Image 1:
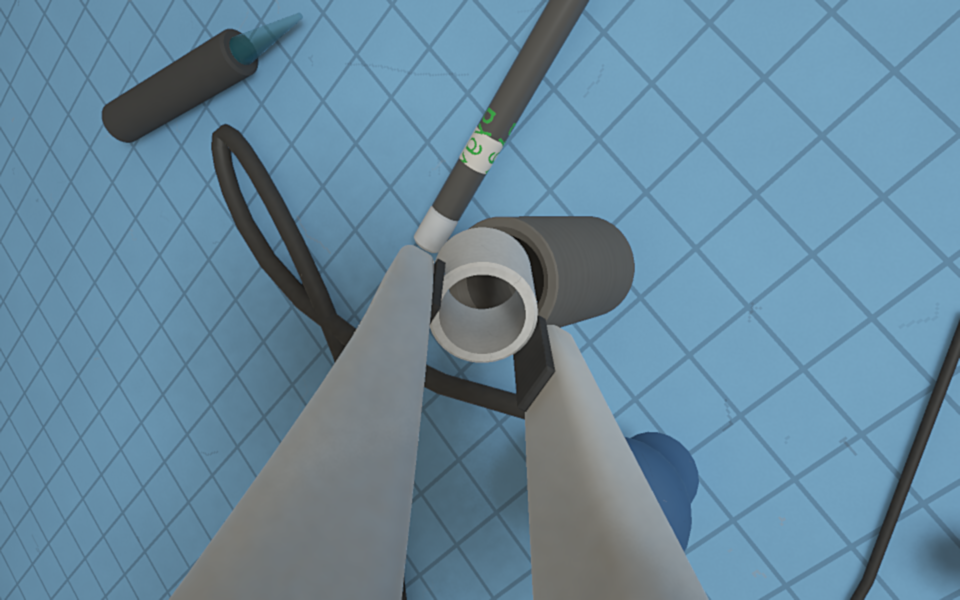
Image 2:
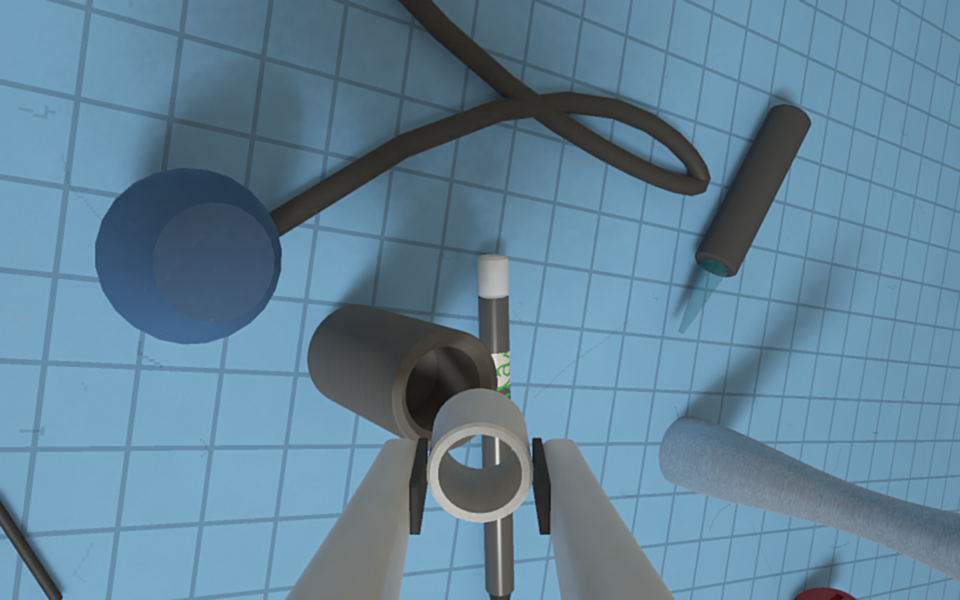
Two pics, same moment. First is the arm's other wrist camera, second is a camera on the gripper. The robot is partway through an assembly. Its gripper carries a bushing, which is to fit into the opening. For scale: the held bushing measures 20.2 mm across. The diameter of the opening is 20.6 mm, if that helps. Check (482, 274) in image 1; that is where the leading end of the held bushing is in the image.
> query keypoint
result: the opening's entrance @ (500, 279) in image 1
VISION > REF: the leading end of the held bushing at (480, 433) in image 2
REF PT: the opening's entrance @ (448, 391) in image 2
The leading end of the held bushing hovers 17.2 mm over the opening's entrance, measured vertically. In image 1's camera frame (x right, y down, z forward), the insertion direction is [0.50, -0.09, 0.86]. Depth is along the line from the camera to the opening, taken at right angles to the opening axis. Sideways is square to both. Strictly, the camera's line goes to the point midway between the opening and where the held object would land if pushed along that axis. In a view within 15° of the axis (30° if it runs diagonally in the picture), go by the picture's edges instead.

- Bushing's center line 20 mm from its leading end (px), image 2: (480, 472)
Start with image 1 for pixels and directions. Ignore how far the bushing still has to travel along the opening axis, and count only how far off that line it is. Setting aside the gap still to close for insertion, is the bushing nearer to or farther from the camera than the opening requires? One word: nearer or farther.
nearer
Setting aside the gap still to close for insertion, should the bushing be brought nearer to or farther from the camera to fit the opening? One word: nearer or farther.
farther
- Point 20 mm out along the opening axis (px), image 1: (453, 286)
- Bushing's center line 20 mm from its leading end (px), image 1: (482, 312)
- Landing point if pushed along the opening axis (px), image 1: (520, 269)
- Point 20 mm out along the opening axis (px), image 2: (497, 410)
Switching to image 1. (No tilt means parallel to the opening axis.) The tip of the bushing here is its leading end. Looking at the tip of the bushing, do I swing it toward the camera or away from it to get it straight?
Toward
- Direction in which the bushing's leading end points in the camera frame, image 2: [0.00, -0.20, 0.98]
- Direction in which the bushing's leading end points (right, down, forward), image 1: [0.00, -0.39, 0.92]
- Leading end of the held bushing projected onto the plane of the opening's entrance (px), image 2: (438, 415)
